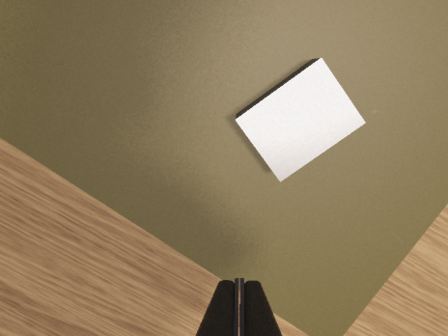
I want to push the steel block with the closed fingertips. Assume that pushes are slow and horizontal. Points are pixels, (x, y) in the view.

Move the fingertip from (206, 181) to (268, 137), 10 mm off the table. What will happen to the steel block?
It slides along with almost no turn.
